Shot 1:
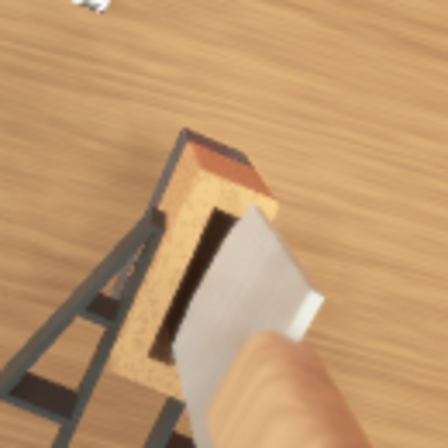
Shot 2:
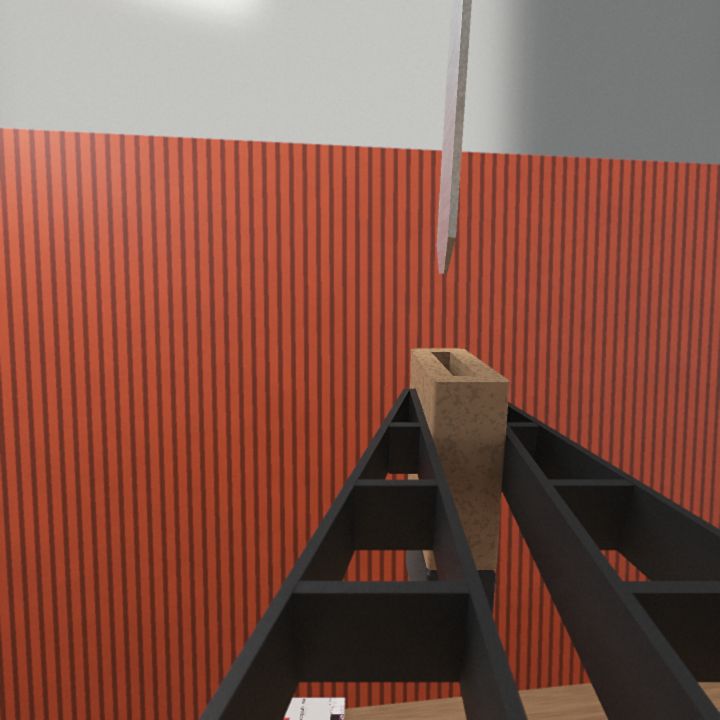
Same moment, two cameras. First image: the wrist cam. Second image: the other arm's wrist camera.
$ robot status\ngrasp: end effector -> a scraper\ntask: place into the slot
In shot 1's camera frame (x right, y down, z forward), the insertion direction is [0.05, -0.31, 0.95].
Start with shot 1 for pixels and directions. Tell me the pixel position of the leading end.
[212, 268]
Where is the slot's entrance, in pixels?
[193, 288]
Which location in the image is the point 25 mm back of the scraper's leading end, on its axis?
[226, 302]
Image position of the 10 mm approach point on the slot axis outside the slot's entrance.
[195, 300]
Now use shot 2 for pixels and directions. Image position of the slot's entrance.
[451, 362]
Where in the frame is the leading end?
[443, 273]
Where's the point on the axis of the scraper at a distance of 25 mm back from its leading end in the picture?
[449, 172]
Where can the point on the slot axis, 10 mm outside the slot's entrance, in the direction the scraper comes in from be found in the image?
[453, 322]
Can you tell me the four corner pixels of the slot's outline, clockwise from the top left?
[430, 351], [450, 351], [479, 376], [453, 376]
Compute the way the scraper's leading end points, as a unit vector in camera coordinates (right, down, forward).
[-0.03, 0.98, 0.19]
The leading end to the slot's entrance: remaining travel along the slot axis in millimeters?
22.1 mm
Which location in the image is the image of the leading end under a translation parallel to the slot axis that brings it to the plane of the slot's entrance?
[440, 356]
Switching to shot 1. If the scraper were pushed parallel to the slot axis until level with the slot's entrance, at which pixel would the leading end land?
[204, 244]
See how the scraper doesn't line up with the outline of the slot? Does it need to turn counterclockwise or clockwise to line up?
counterclockwise
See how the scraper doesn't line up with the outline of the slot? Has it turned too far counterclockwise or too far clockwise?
clockwise
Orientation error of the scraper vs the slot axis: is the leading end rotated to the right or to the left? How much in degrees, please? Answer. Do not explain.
1 degree left
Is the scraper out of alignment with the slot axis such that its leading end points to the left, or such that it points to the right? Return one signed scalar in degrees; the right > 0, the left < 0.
-1
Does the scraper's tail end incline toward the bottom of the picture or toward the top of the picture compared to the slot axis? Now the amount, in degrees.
1 degree down
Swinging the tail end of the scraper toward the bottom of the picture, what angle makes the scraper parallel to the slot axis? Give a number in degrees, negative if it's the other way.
-1
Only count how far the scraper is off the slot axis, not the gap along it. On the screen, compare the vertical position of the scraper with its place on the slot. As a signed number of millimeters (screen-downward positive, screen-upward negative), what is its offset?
-8.2 mm
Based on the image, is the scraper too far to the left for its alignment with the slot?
No
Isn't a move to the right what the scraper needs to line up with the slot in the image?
No
